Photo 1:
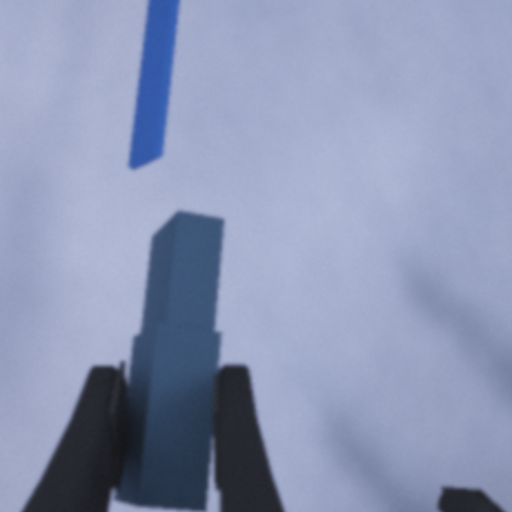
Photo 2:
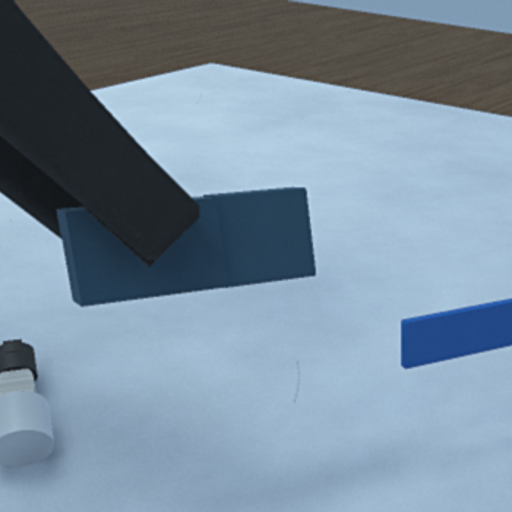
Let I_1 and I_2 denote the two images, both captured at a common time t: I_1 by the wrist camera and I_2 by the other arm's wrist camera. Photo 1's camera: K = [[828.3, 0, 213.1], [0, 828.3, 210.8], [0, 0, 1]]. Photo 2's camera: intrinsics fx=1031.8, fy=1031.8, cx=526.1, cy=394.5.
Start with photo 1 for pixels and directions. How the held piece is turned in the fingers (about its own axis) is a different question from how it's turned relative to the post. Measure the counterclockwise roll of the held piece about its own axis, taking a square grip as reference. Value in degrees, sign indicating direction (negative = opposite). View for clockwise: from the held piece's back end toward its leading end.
-19
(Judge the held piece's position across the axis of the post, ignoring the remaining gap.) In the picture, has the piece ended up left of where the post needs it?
No
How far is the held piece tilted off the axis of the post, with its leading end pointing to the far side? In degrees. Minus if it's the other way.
+2
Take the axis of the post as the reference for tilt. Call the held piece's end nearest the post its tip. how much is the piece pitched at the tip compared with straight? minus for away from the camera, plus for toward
-2°
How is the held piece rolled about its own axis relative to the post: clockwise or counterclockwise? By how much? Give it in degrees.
Counterclockwise, 16°
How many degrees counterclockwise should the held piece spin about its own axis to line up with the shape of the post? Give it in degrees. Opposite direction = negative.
-16
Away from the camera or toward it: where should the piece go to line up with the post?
Away from it
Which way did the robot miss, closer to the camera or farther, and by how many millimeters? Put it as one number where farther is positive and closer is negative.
-29.5 mm
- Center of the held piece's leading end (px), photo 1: x=186, y=227
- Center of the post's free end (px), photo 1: x=144, y=164
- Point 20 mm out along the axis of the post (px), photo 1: x=134, y=248
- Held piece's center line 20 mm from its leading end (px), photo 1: x=175, y=332
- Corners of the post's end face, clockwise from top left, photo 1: x=130, y=169, x=155, y=157, x=159, y=158, x=134, y=170
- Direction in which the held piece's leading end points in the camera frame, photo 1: [0.09, -0.95, 0.30]
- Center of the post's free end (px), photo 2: x=401, y=345
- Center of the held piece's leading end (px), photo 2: x=304, y=231
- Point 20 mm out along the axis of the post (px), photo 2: x=325, y=361
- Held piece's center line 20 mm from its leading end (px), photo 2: x=216, y=241
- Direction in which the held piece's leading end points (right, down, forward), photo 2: [0.85, -0.19, 0.49]
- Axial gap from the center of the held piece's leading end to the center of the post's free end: 21.6 mm
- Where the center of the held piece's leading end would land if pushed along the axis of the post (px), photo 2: x=392, y=218
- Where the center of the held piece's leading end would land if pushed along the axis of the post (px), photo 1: x=197, y=120
